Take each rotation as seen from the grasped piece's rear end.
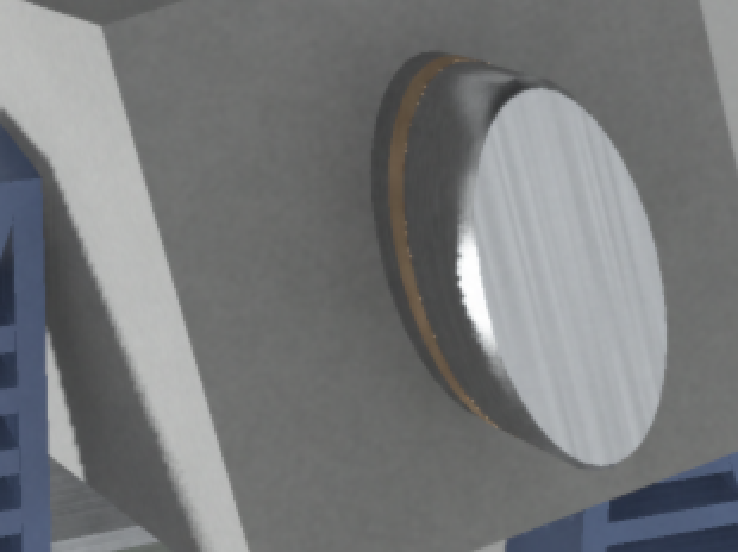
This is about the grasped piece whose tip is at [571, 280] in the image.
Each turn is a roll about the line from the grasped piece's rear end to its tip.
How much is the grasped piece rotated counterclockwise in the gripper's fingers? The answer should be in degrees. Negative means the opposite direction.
-11
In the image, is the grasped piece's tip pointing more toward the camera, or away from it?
toward
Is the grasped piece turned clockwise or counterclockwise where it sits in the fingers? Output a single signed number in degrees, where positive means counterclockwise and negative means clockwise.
-11
